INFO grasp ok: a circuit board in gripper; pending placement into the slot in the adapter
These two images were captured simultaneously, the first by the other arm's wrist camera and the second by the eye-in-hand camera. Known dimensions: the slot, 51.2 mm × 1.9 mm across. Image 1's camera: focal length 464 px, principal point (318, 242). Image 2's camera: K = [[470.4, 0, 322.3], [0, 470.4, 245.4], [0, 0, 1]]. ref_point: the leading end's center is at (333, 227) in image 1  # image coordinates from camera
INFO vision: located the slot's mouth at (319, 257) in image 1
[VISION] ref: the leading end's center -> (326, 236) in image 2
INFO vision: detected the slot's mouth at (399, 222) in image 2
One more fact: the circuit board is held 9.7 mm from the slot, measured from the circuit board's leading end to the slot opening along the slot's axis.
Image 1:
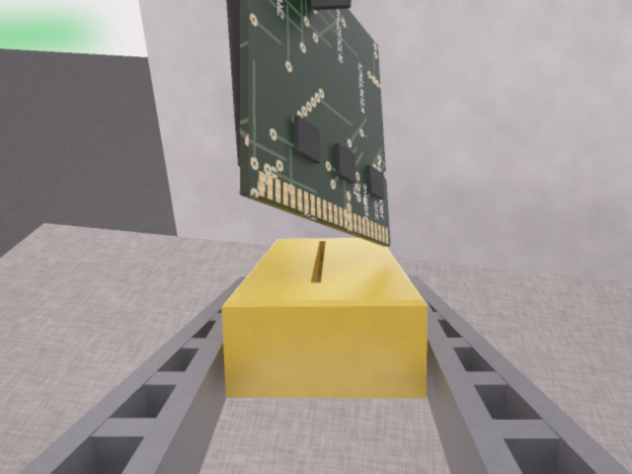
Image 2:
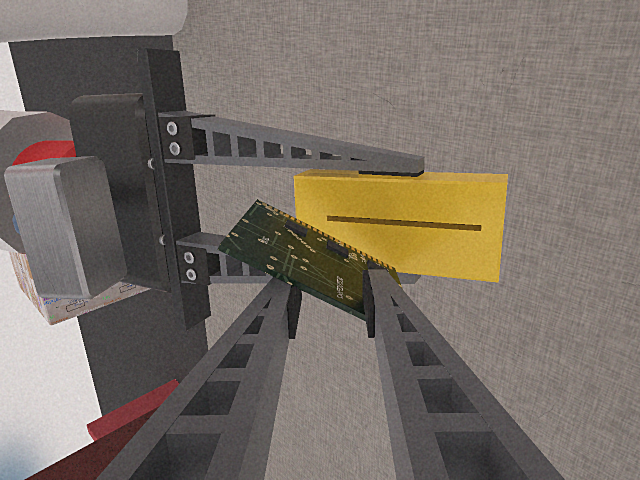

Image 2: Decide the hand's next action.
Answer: Tilt the circuit board's tail end 19.7 deg left and 2.4 deg down in the image, pivoting on its leading end. Roll it 28.8 deg counterclockwise, as seen from its tail end. Move the circuit board 22.1 mm right and 4.2 mm up in the image. Then slide it straight in.
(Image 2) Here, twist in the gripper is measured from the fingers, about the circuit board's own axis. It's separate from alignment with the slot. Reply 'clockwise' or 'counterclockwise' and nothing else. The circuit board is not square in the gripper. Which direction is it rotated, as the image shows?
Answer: clockwise
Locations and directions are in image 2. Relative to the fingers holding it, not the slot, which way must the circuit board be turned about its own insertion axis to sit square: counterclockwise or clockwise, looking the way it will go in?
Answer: Counterclockwise
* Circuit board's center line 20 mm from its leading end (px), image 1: (329, 126)
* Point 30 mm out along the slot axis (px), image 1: (318, 126)
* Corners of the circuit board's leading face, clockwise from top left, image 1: (242, 196), (251, 194), (389, 246), (383, 247)
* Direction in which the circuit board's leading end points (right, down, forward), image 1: [0.03, 0.98, -0.19]
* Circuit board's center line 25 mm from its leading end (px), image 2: (324, 259)
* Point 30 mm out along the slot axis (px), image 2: (375, 251)
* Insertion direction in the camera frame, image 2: [0.36, -0.30, 0.88]
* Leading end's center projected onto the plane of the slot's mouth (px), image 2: (336, 228)
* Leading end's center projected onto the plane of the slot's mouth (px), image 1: (334, 278)
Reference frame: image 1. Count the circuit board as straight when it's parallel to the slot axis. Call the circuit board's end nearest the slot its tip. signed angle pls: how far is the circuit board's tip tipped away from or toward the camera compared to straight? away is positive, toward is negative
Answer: -19.8°
